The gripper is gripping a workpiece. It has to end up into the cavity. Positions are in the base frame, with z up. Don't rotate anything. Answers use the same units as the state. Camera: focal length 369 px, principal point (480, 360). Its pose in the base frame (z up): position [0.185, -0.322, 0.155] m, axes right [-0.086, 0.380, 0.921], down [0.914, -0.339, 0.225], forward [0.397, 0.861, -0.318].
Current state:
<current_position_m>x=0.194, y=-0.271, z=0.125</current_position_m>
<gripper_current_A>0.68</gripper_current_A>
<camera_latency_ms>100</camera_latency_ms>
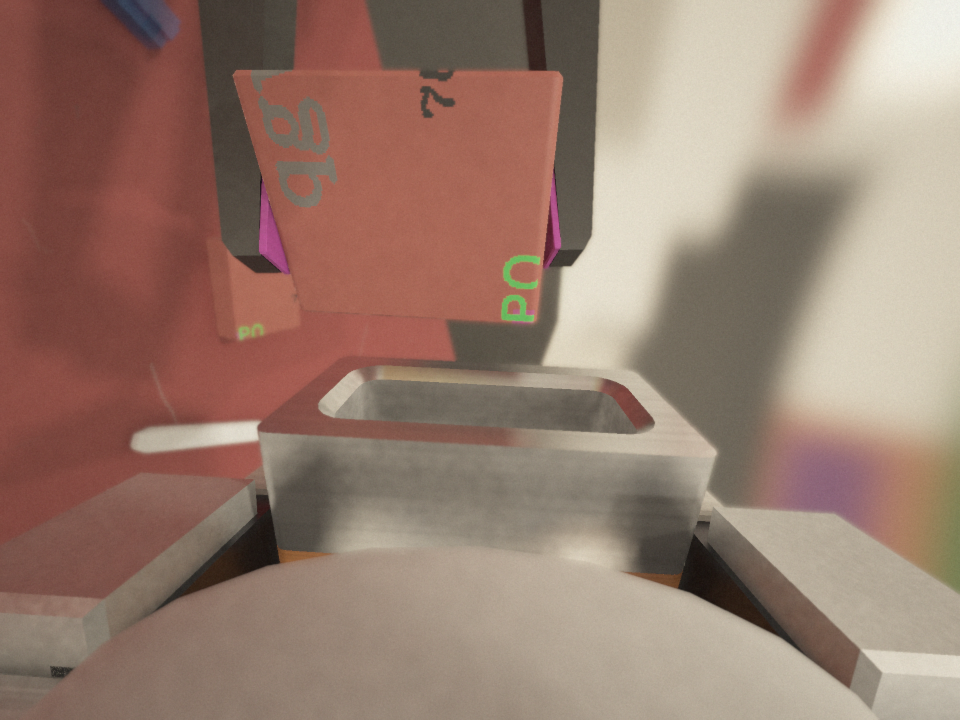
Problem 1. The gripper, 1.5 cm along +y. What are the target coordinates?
x=0.194, y=-0.256, z=0.125

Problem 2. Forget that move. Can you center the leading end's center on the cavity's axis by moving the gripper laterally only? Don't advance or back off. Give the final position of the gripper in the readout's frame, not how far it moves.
x=0.193, y=-0.278, z=0.140
